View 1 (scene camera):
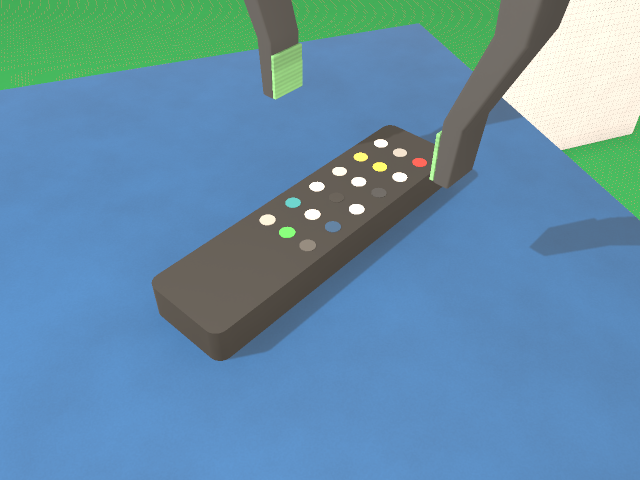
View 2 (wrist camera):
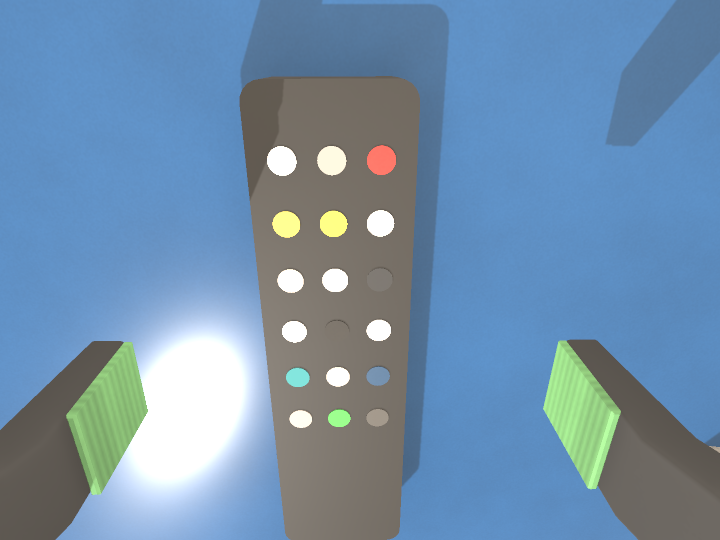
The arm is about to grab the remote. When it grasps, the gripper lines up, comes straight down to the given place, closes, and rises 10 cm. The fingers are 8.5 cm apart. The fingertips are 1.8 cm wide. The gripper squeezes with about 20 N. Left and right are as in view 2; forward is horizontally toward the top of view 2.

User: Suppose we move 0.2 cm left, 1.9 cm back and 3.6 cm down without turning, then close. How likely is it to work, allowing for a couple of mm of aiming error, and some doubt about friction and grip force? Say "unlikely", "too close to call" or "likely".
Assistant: too close to call

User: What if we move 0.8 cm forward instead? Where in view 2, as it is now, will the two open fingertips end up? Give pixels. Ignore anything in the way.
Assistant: (133, 345) and (556, 344)

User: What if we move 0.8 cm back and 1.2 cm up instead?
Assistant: (123, 449) and (567, 445)

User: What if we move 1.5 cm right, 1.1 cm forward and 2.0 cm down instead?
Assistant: (232, 287) and (586, 287)
